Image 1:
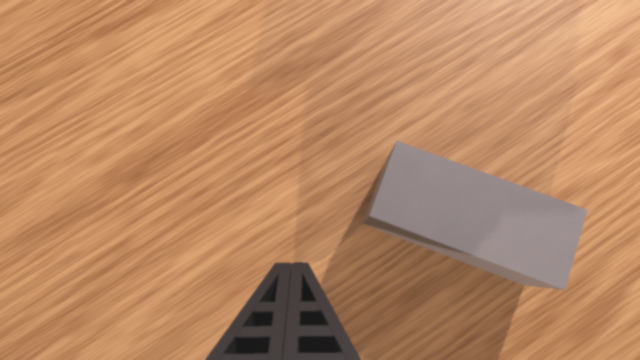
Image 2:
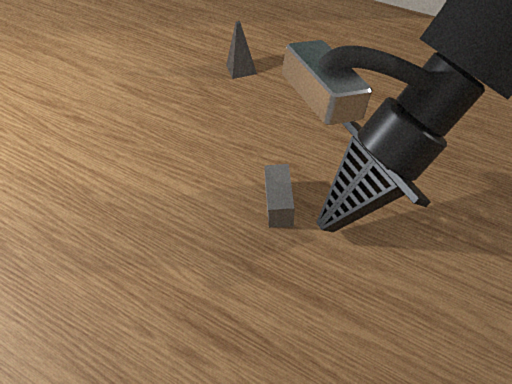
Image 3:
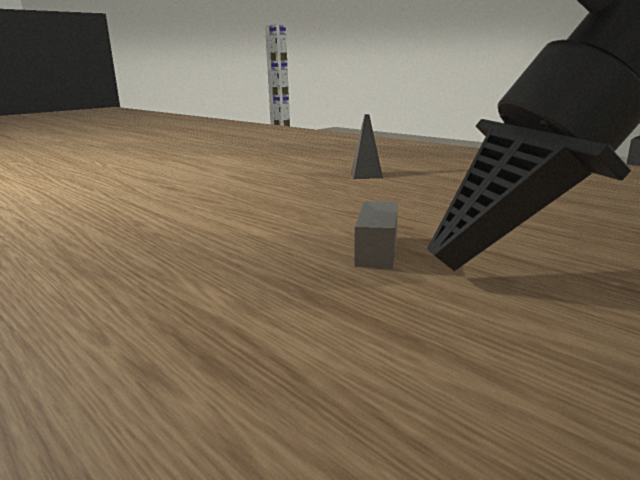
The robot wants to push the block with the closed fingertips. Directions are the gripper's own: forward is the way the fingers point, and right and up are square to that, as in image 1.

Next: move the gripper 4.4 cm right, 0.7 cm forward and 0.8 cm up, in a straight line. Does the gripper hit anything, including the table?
Yes

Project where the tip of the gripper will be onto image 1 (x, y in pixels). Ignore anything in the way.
(447, 242)

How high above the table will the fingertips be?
1.2 cm
